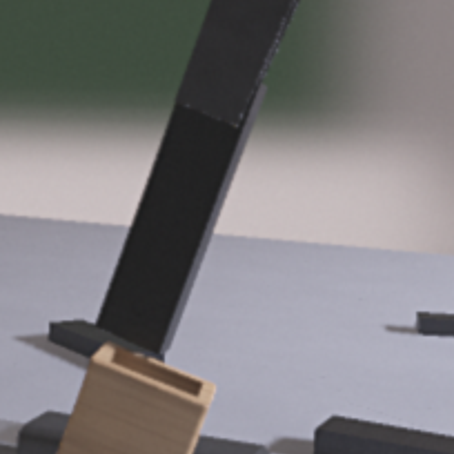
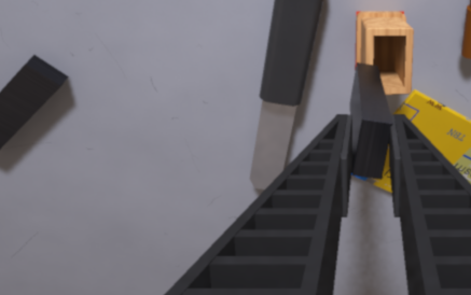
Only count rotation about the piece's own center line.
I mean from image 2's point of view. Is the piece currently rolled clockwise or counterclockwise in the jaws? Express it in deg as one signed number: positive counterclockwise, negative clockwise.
-10
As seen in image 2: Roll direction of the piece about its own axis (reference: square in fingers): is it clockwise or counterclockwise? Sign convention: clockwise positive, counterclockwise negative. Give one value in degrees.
10
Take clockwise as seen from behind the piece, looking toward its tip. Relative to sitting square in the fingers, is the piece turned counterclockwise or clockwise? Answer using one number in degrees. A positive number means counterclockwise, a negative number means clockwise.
-10
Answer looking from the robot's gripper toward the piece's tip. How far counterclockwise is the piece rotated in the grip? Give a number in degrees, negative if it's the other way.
-10
